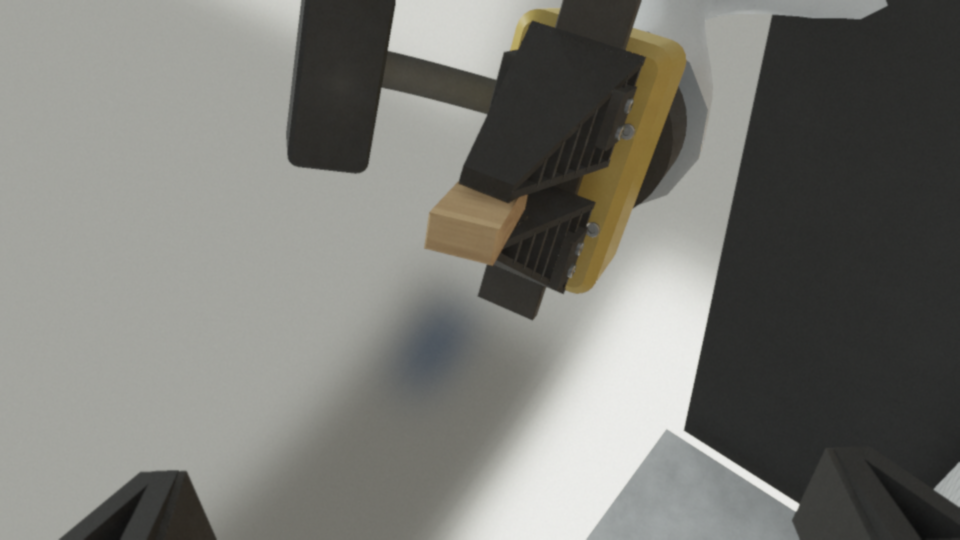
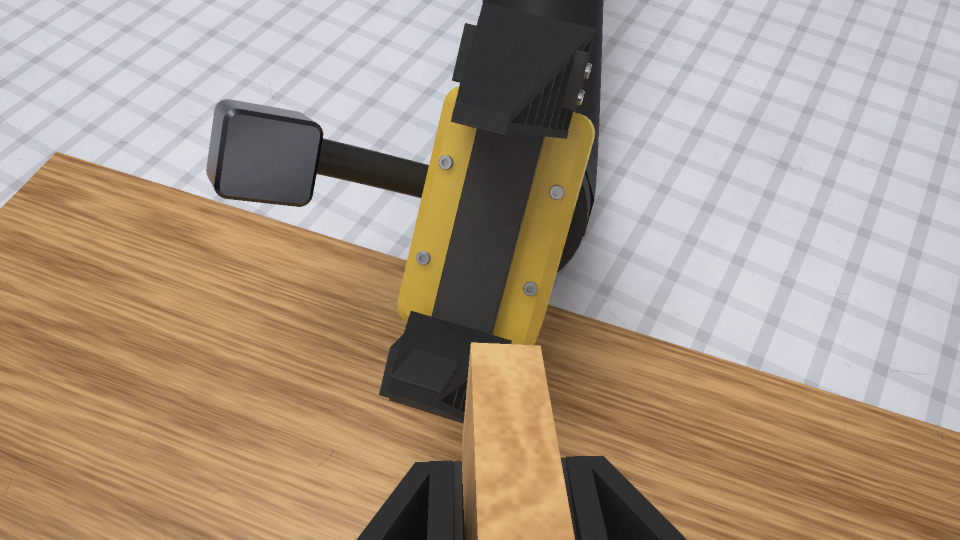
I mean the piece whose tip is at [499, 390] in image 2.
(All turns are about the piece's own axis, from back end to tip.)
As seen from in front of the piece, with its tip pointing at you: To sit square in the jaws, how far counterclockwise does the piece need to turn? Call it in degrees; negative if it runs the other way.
-5
